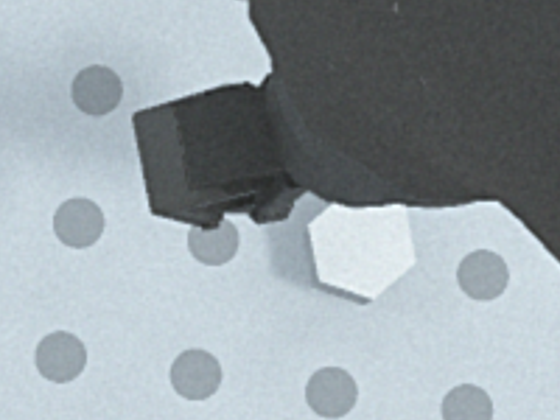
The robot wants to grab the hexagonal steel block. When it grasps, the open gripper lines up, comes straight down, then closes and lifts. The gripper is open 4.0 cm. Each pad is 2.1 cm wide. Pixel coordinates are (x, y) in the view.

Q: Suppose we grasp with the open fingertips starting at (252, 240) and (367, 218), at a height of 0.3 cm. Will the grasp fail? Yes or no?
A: Yes
